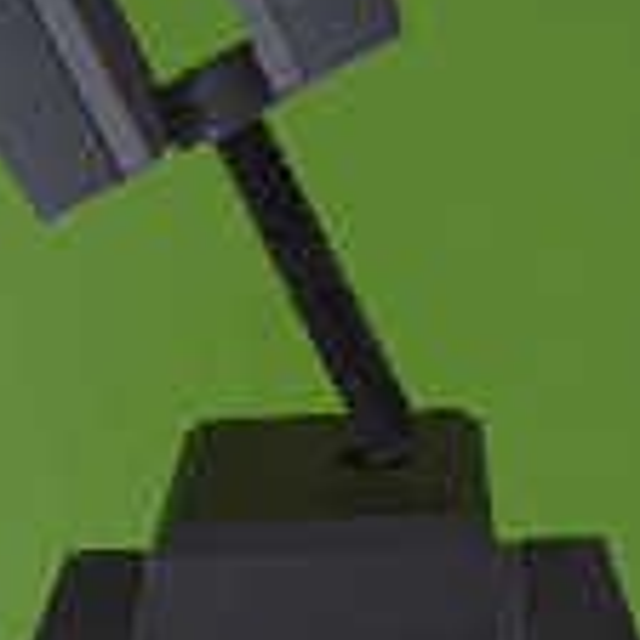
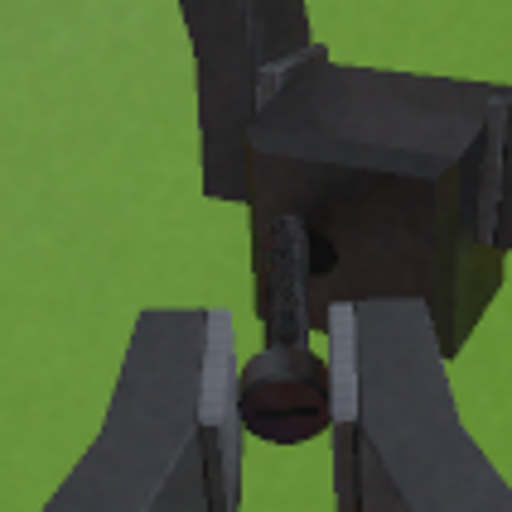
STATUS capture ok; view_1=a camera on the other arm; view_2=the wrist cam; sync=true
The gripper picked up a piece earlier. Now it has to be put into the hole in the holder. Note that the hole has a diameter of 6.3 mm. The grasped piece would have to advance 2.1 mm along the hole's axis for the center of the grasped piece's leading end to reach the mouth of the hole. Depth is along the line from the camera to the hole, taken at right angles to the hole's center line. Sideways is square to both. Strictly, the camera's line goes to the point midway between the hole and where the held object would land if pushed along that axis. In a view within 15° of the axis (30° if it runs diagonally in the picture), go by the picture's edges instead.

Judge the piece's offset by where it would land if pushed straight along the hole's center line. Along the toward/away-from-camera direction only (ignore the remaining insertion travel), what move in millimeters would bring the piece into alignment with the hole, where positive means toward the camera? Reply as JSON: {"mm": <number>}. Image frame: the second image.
{"mm": -1.9}

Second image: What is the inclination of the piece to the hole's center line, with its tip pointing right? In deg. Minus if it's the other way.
-21

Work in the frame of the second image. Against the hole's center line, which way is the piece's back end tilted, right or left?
Right
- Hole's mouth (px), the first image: (373, 456)
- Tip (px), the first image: (397, 447)
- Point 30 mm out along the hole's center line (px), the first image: (359, 76)
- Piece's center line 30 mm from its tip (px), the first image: (222, 96)
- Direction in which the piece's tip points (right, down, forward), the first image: [0.47, 0.84, 0.29]
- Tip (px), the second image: (288, 232)
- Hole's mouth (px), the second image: (312, 253)
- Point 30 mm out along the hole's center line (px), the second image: (197, 391)
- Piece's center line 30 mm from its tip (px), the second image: (285, 394)
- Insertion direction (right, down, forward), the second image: [0.50, -0.53, 0.68]
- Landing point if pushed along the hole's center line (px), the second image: (296, 223)
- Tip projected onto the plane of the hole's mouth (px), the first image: (398, 472)
